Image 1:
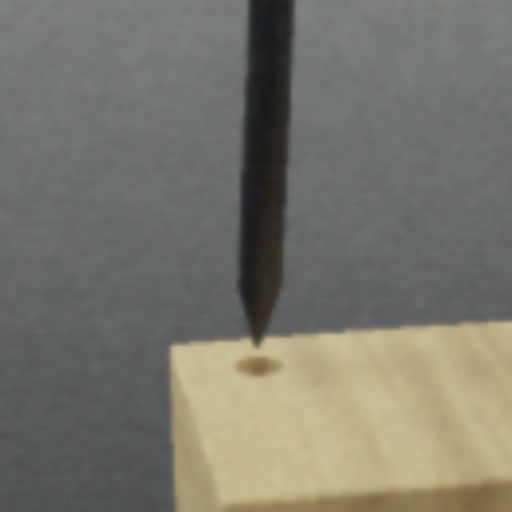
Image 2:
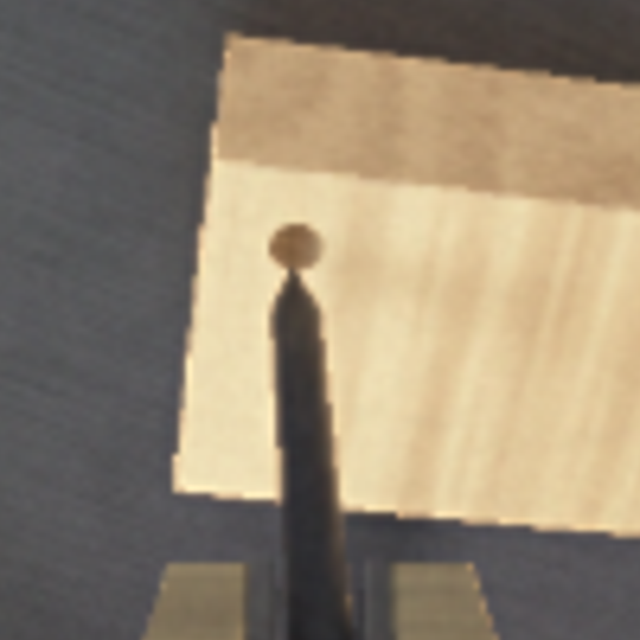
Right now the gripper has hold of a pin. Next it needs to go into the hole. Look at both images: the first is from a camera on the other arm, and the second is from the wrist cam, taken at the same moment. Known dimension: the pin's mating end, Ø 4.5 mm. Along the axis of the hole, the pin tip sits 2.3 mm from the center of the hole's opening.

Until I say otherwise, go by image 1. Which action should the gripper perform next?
Swing the pin's back end 3 deg left, pivoting on its tip. Move the pin 0.9 mm away from the camera. Then guide it straight in.

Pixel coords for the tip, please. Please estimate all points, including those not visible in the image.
(257, 348)

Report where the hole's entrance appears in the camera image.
(258, 366)

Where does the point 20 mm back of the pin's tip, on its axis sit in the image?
(265, 157)

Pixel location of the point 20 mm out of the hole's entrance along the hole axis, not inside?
(255, 177)

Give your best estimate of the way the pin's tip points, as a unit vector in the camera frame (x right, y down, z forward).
[-0.04, 0.87, 0.49]

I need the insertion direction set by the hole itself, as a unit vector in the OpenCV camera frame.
[0.01, 0.86, 0.50]

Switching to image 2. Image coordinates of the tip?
(292, 270)

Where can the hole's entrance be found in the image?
(296, 247)

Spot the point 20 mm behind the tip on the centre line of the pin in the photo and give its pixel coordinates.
(303, 413)

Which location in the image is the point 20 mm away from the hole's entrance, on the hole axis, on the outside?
(294, 386)

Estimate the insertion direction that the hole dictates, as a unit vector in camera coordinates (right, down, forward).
[0.00, -0.49, 0.87]

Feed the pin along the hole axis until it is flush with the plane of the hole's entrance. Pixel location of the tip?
(292, 255)

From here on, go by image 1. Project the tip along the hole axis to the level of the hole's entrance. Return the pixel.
(257, 369)
